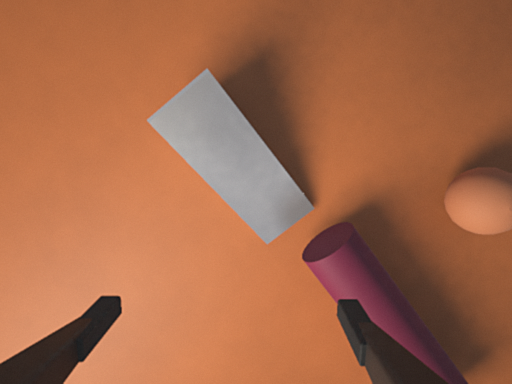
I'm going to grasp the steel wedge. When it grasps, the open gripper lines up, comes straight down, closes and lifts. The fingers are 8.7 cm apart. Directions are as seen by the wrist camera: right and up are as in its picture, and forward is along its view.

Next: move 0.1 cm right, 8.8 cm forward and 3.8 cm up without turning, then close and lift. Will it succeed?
No.

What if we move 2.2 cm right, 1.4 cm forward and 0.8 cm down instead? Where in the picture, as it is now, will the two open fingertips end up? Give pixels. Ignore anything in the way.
(184, 310) and (376, 313)

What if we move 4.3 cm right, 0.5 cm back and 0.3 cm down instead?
(228, 318) and (451, 321)
